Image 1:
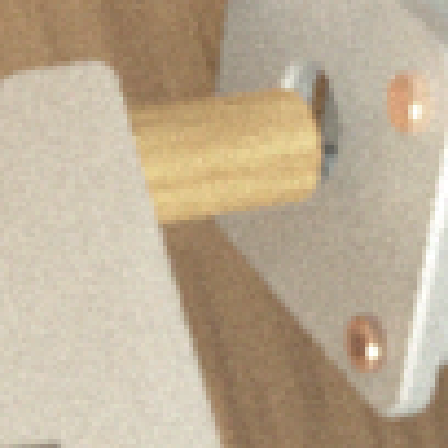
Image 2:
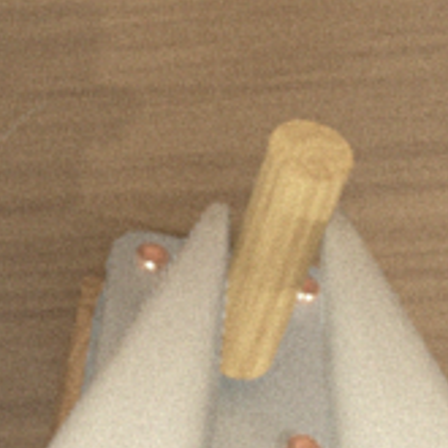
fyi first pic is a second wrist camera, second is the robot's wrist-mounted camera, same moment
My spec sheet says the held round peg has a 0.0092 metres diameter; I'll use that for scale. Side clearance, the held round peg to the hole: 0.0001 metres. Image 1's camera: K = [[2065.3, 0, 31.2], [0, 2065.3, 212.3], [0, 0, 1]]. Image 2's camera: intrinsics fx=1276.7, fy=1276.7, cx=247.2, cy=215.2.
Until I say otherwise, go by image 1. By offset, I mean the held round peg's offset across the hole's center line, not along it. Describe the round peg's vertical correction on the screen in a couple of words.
Move it up
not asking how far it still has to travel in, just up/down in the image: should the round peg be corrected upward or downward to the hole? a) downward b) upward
b
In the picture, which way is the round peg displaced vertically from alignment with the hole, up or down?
Down
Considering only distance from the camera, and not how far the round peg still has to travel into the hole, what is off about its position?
It is too close to the camera
